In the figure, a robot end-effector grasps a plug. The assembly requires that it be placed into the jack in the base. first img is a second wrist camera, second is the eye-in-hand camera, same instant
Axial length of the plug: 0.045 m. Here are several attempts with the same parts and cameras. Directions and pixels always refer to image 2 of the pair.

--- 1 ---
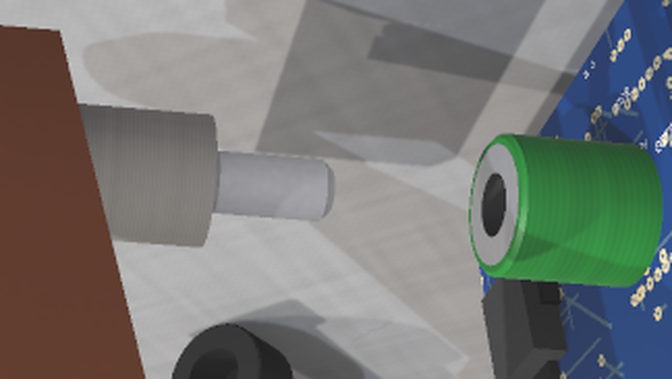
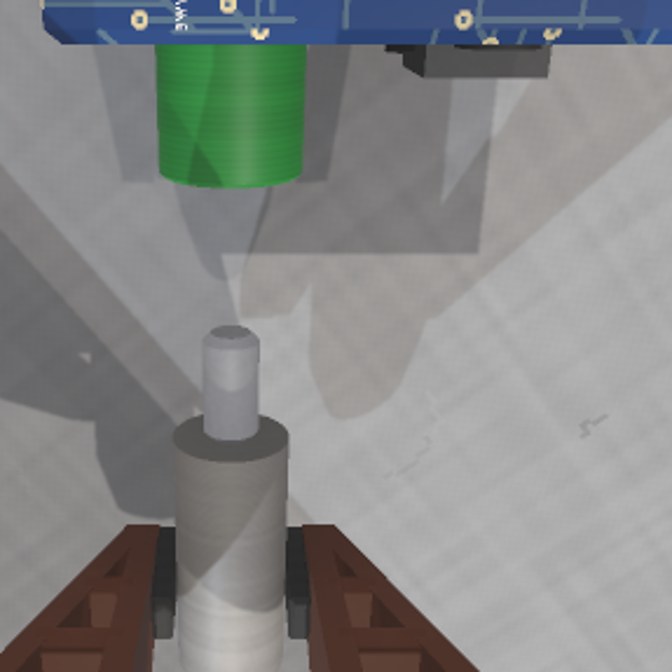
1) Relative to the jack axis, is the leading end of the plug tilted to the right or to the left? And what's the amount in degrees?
0 deg

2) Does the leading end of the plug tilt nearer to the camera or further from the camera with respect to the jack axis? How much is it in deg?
0 deg
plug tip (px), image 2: (230, 331)

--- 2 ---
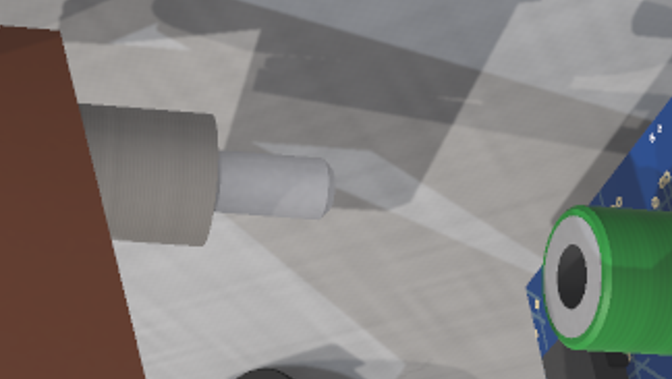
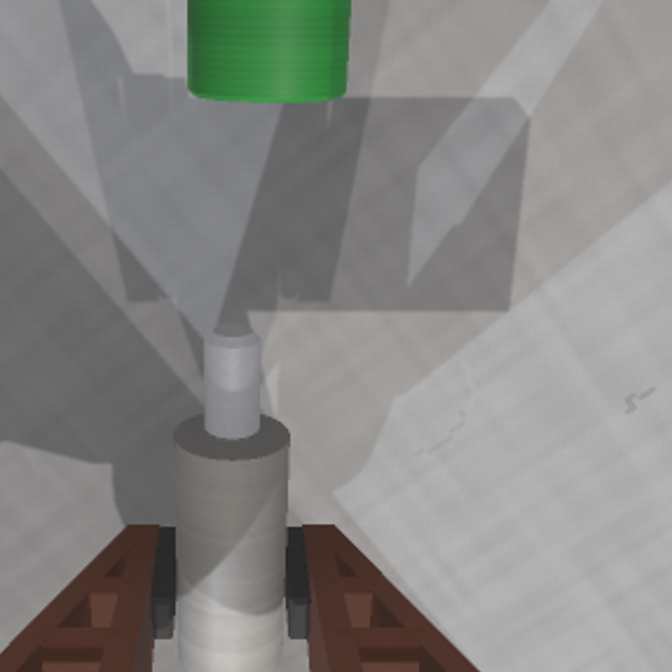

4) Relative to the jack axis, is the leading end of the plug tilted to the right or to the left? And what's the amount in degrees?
0 deg

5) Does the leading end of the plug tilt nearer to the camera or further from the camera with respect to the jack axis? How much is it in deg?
nearer, 1 deg
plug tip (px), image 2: (232, 330)
